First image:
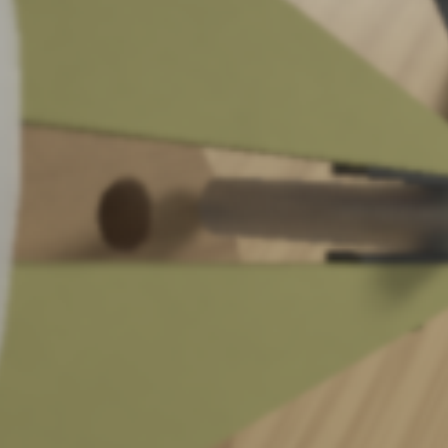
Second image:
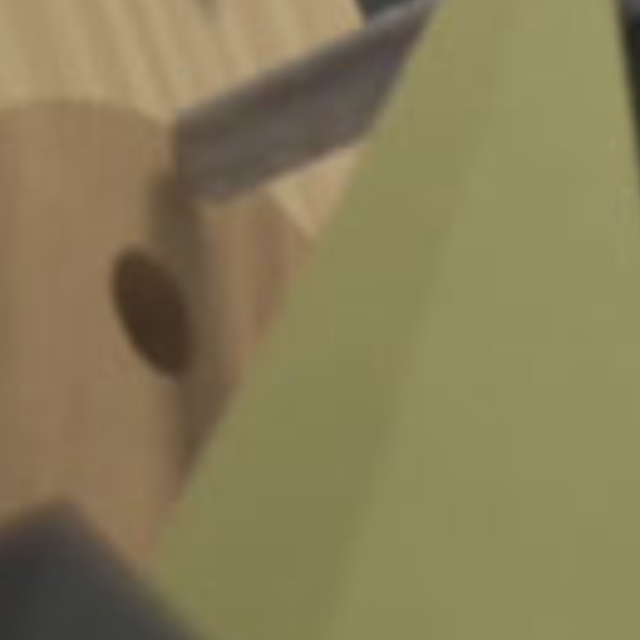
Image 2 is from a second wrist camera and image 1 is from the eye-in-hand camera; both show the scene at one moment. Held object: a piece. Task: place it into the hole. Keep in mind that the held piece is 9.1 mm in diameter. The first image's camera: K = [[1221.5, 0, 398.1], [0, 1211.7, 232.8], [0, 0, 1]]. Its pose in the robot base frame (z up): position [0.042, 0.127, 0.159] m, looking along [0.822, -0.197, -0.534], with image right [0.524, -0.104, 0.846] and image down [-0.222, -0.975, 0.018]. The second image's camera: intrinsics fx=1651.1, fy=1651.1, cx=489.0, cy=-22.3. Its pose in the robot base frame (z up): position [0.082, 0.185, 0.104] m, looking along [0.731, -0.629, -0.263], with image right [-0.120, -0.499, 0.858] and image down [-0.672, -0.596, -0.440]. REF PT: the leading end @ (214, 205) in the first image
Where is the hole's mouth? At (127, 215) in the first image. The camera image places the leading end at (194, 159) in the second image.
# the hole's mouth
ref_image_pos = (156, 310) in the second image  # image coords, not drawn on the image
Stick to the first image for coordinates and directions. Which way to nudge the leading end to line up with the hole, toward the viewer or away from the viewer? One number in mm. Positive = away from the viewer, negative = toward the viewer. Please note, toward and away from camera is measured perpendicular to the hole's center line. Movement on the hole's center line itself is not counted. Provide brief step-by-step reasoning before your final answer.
The first image: leading end at (214, 205), hole at (127, 215)
The second image: leading end at (194, 159), hole at (156, 310)
Let g be the gap along the axis, d the offset away from the first image's camera, and s the offset downward in the first image
s ≈ -1.6 mm
In the first image it looks 12.8 mm out along the axis: 0.71 g + 0.7 d = 12.8
In the second image it looks -10.3 mm across the axis (down is positive): -0.56 d + 0.83 s = -10.3
Solving: g = 2.2 mm, d = 16.0 mm
Answer: -16.0

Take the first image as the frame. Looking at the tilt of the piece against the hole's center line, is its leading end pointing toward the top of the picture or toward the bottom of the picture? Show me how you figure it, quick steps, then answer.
Leading end at (214, 205)
30 mm back along its center line: (381, 216)
If it were straight, that would be at (381, 206)
The difference has a component of 9.2 px toward the bottom of the picture
At about 7.21 px/mm, that's 9.2 / 7.21 = 1.3 mm
Its rear end leans asin(1.3 / 30) = 2° that way, so its leading end points toward the top of the picture
Answer: up

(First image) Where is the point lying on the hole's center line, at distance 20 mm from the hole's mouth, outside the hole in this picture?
(237, 217)

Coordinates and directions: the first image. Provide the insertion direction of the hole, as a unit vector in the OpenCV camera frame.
[-0.85, -0.02, 0.53]

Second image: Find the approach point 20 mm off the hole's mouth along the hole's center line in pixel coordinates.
(367, 208)

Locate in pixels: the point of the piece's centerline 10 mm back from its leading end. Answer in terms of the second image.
(292, 114)

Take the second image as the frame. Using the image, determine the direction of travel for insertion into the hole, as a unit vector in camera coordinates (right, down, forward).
[-0.86, 0.44, 0.26]

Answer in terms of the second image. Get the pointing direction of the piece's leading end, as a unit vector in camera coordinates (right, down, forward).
[-0.88, 0.41, 0.24]

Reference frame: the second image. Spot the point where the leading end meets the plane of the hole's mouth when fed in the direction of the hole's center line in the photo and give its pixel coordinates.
(175, 169)

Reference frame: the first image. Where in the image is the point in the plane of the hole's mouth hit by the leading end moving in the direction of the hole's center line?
(203, 205)
